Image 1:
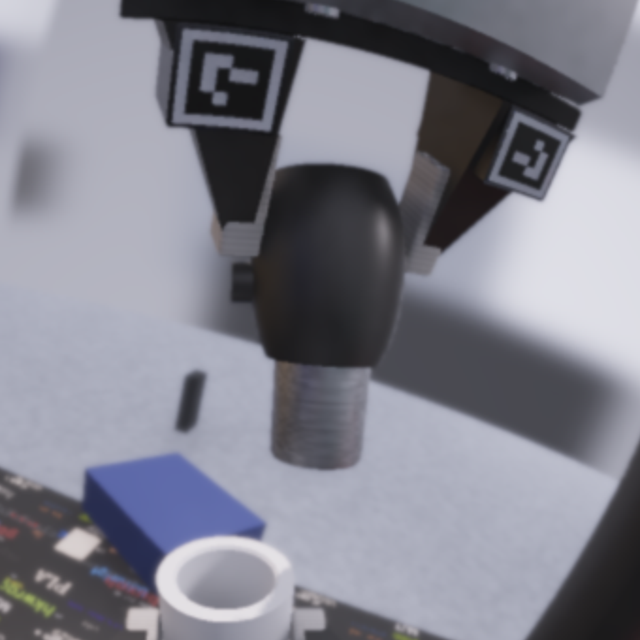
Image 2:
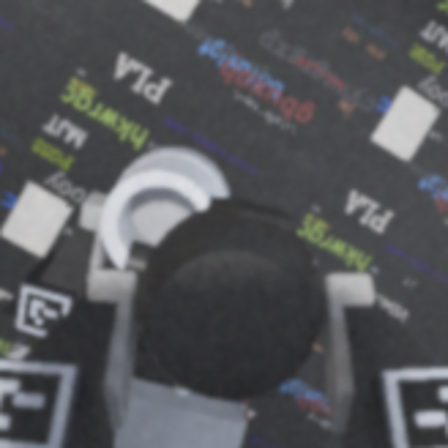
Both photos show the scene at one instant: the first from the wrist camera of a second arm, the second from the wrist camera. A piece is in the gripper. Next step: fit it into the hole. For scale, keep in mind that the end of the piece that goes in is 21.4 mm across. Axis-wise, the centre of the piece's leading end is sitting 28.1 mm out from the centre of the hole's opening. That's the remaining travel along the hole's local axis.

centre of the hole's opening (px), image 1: (225, 574)
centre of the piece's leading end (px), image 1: (315, 455)
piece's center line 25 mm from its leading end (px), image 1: (323, 346)
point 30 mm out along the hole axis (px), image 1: (225, 461)
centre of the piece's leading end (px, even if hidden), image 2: (231, 251)
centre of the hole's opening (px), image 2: (158, 229)
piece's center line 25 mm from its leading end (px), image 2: (231, 274)
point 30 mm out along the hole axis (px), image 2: (140, 262)
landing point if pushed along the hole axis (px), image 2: (236, 221)
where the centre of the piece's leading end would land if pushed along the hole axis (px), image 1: (306, 556)
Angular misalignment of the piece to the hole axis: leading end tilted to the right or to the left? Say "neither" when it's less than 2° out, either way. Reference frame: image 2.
neither
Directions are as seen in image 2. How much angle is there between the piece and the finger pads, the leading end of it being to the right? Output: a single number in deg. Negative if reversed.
0.0
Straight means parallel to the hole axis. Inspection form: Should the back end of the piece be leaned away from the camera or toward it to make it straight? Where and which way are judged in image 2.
The back end should be leaned 6.6° away from the camera.
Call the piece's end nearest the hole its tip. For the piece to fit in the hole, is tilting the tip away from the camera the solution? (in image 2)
No
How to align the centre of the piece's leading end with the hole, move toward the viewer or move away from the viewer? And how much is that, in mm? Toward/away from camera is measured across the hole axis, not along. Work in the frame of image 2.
10.0 mm away
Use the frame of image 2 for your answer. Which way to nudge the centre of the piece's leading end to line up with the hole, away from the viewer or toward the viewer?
away
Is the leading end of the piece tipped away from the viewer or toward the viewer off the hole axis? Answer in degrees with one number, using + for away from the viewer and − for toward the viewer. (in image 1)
-6.6
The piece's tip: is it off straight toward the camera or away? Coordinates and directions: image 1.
Toward, by 6.6°.
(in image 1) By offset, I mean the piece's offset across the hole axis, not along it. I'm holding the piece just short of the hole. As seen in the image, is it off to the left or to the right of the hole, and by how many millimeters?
To the right, 19.7 mm
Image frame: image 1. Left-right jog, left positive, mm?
19.7 mm
